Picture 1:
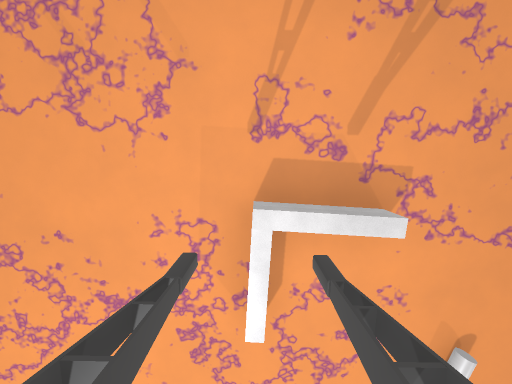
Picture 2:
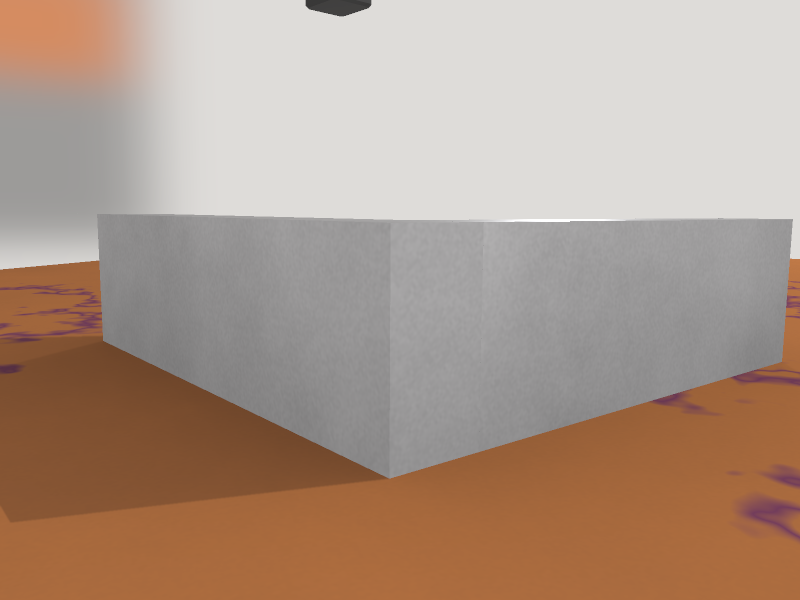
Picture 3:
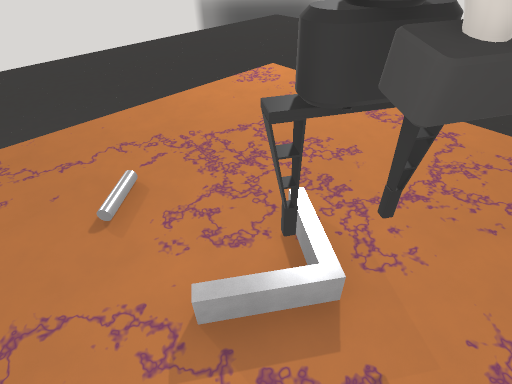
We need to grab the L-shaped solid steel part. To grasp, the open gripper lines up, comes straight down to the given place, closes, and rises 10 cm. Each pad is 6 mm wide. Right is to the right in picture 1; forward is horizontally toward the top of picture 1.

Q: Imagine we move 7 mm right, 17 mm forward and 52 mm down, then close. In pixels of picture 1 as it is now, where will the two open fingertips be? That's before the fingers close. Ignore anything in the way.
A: (222, 212) and (304, 214)

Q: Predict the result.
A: A finger hits the L-shaped solid steel part on the way in.

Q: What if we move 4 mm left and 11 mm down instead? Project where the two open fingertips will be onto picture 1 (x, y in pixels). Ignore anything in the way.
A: (195, 252) and (301, 254)

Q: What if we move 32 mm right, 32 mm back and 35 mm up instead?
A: (249, 359) and (398, 362)
